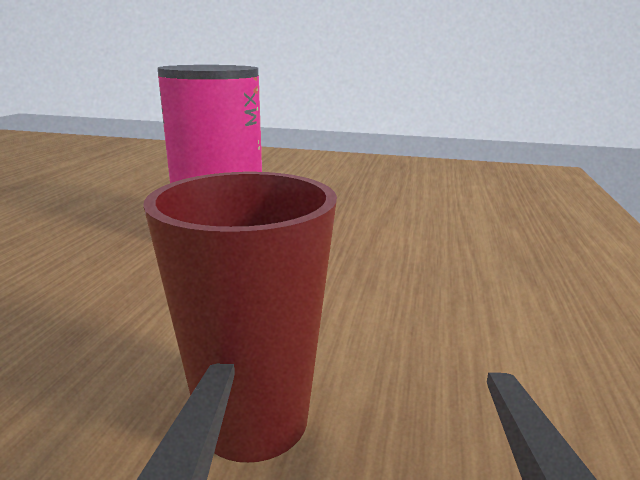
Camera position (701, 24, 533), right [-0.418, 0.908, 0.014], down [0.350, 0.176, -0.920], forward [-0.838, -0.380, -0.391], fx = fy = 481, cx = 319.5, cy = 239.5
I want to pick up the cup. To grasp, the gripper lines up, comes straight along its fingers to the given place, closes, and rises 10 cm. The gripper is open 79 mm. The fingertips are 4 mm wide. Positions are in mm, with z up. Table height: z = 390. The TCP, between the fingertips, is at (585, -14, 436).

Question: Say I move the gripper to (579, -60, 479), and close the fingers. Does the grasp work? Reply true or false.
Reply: true

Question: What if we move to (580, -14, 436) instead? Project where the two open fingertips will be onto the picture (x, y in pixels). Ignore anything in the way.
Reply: (242, 360) and (489, 368)
